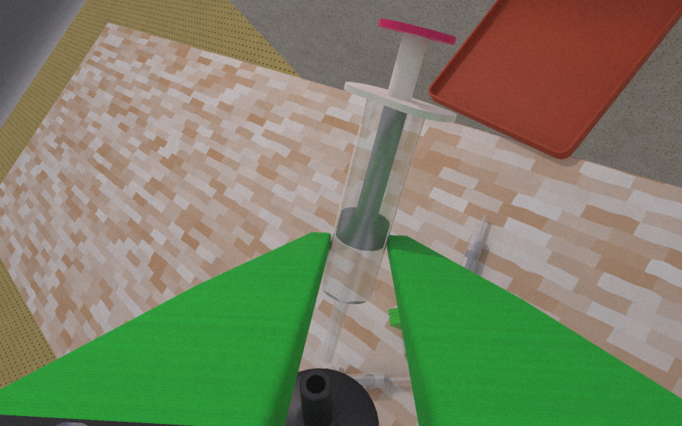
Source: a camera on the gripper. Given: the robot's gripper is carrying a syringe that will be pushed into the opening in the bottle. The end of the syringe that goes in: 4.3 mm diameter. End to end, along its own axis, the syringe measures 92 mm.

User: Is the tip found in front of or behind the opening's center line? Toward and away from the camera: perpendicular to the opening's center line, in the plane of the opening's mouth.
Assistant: behind
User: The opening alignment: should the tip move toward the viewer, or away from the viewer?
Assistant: toward
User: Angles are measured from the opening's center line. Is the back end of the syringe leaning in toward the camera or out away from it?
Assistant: away
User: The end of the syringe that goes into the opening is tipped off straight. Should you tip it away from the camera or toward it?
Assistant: away
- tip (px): (326, 359)
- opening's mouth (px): (315, 384)
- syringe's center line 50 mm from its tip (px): (369, 203)
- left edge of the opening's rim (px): (306, 384)
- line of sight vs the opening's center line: 28°
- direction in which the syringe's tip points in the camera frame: [-0.23, 0.90, 0.37]
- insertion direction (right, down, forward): [-0.01, 0.75, 0.66]
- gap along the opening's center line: 10.5 mm
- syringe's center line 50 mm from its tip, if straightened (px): (323, 236)
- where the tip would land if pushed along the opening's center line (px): (326, 377)
